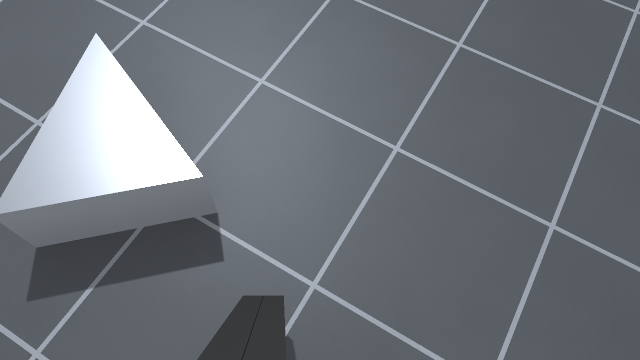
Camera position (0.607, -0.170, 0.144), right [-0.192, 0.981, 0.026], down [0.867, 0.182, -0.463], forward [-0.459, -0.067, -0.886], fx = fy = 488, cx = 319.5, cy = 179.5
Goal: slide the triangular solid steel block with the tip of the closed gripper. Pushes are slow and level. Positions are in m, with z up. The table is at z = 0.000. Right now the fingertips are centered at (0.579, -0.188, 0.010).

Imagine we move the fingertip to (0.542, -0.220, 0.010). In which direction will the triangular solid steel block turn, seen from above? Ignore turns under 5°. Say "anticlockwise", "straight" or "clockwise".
anticlockwise

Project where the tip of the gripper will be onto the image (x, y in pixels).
(193, 171)

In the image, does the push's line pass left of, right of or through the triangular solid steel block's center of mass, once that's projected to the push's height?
Right of it

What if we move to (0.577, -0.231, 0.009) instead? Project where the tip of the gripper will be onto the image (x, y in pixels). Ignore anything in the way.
(116, 273)

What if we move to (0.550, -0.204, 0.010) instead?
(235, 203)

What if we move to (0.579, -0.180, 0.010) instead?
(292, 314)
